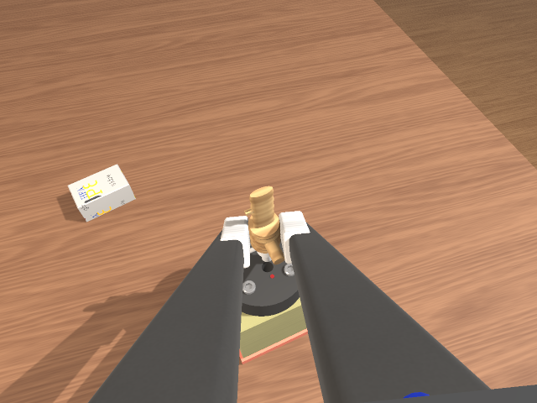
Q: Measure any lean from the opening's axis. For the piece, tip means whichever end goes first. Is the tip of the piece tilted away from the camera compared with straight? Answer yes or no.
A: yes
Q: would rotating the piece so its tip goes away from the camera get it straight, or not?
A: no
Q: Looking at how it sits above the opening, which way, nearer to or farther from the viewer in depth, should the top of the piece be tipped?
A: Away from the viewer
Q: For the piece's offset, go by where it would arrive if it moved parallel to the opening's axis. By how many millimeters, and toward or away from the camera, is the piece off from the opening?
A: 4.3 mm away from the camera.
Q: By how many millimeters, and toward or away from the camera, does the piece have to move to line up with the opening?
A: 4.3 mm toward the camera.
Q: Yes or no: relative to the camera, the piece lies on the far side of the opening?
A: Yes
